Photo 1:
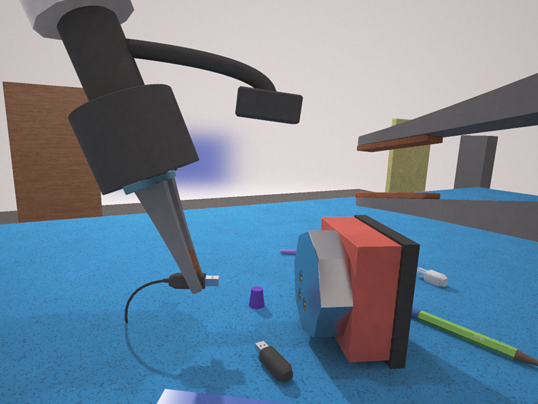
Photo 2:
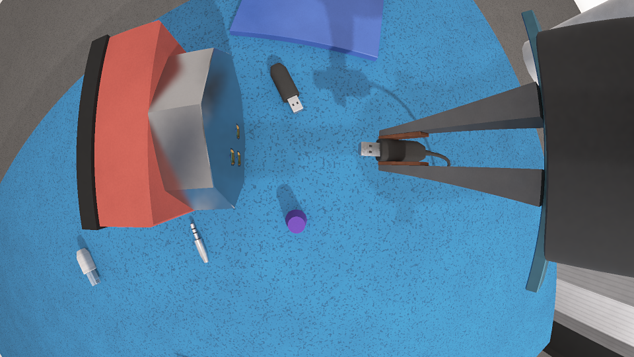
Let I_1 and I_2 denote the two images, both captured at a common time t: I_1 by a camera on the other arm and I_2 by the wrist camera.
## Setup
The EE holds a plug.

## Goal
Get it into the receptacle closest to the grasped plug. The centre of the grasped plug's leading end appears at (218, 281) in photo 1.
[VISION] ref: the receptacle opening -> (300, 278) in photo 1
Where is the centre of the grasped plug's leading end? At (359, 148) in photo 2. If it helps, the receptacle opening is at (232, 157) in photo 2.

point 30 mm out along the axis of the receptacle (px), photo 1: (268, 279)
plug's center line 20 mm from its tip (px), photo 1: (196, 280)
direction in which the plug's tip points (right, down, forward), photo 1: [1.00, 0.02, 0.05]
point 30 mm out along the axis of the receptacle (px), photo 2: (283, 153)
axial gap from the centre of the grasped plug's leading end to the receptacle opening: 75.0 mm
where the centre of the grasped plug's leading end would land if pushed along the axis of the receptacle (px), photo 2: (233, 157)
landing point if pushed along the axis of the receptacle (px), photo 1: (300, 279)
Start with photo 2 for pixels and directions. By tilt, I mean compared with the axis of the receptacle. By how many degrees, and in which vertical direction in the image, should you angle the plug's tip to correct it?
5° down
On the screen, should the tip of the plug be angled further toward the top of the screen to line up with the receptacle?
No
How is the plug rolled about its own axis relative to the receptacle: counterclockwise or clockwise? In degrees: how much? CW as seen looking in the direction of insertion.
Unclear from this view: somewhere between 14° clockwise and 14° counterclockwise. A closer look or another angle would help.
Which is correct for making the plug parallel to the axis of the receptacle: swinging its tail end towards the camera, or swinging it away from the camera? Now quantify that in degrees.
1° away
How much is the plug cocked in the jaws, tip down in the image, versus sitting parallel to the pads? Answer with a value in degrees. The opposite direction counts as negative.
0
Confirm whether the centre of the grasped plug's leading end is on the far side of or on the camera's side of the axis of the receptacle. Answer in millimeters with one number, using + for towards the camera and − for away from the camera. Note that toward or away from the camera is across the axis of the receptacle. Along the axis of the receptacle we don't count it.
-0.7
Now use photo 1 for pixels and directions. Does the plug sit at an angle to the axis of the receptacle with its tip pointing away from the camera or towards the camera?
towards
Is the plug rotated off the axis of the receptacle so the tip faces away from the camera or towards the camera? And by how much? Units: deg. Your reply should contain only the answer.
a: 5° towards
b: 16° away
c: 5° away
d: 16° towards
a
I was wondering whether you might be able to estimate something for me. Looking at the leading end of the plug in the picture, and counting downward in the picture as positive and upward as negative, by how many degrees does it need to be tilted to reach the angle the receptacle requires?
-2°
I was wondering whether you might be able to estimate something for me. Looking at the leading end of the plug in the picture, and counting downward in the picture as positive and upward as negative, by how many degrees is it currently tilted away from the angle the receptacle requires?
+2°
